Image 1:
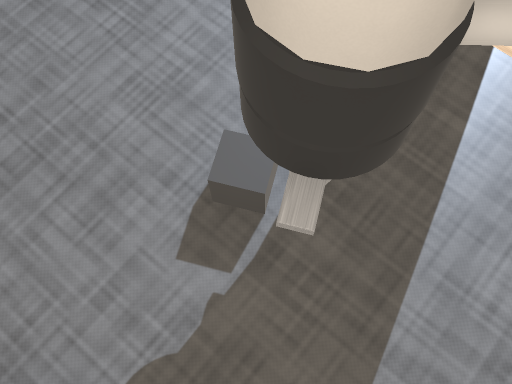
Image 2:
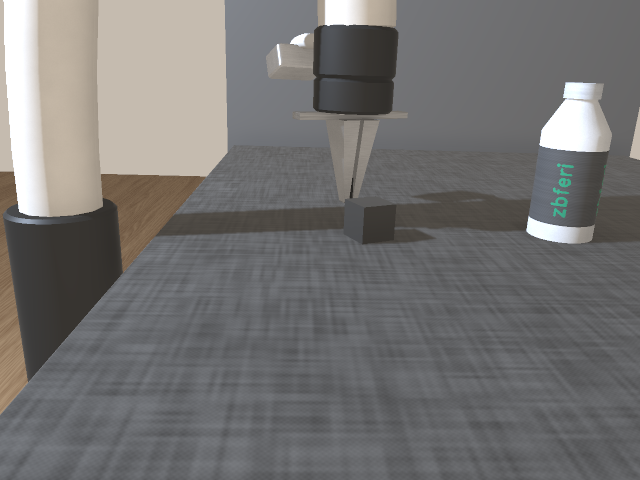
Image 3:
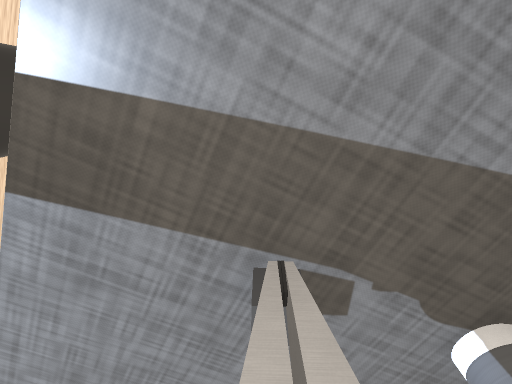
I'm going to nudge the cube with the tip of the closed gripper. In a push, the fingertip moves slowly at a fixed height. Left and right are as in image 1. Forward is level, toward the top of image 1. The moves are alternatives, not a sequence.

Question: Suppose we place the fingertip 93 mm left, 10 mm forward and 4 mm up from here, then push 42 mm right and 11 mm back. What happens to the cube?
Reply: It slides, and turns counterclockwise by about 10° (seen from above).

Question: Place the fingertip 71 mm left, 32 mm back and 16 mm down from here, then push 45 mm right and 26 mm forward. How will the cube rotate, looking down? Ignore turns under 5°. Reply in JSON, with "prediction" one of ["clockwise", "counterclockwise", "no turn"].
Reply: {"prediction": "counterclockwise"}

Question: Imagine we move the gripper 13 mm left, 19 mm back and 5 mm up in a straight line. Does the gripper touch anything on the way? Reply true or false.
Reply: false

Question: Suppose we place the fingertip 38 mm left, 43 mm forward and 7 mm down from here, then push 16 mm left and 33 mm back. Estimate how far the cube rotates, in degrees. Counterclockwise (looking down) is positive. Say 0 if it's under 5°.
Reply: 53

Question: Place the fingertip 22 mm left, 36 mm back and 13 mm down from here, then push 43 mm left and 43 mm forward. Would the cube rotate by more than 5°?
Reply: Yes.

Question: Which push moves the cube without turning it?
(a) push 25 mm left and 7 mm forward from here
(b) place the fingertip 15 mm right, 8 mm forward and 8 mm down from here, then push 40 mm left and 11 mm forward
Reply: (a)

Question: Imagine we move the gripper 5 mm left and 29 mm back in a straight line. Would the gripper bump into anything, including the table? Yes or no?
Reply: No
